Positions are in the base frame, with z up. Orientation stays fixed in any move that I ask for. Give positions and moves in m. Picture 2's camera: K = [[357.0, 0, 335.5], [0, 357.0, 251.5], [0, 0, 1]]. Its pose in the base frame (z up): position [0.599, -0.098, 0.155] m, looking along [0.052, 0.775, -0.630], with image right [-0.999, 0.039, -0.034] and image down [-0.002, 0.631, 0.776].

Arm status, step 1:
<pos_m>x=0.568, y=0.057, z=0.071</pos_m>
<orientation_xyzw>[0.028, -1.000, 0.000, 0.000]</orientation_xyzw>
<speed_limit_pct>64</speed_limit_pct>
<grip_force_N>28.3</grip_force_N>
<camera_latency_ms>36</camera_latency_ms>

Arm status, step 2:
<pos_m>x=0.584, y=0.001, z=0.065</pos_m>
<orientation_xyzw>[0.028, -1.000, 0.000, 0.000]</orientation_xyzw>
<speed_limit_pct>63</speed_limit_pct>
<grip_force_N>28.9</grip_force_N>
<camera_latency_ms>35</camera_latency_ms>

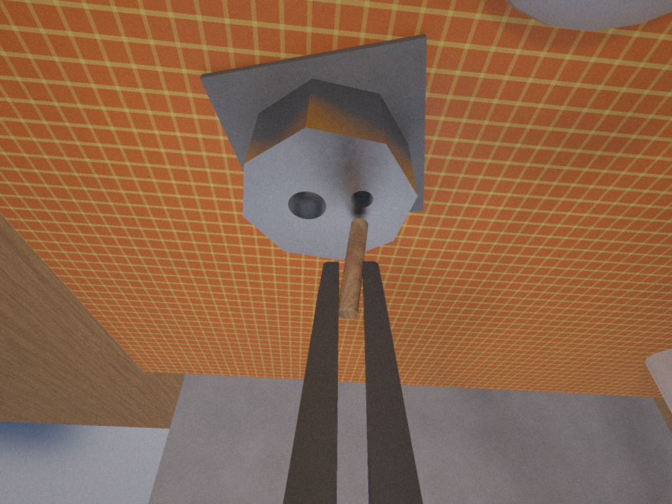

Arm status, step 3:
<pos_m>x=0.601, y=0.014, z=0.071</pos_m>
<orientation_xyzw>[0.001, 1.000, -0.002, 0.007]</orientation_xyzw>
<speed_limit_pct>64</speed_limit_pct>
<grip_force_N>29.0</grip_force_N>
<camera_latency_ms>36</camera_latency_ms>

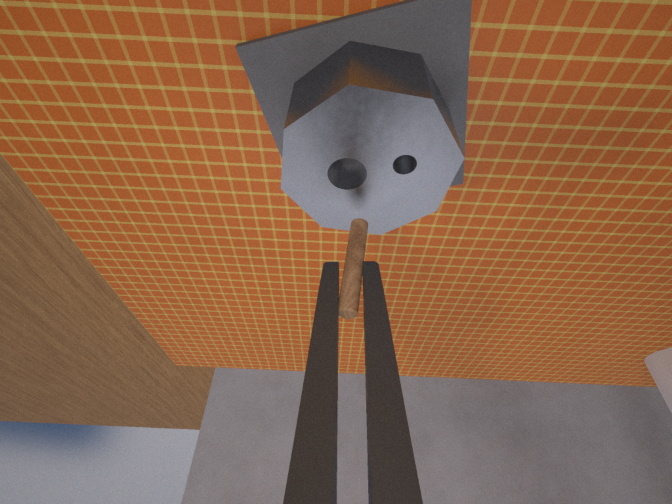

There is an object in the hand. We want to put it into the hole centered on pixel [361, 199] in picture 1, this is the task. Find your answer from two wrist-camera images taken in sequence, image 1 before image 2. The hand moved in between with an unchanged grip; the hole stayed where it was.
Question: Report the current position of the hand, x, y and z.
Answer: x=0.601, y=0.014, z=0.071

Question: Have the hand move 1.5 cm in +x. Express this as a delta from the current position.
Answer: x=0.015, y=0.000, z=0.000

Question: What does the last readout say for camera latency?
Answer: 36 ms
